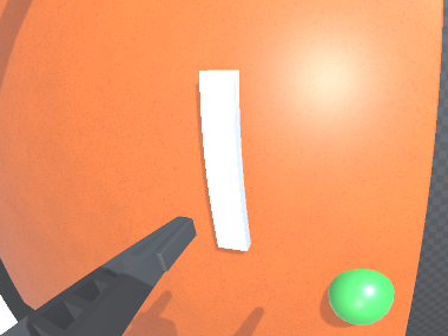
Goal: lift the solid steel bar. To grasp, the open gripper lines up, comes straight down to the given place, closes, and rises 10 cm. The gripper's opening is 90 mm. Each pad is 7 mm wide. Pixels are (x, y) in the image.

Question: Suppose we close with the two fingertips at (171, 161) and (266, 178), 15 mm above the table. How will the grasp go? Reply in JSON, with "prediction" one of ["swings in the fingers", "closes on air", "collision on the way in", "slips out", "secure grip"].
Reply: {"prediction": "closes on air"}
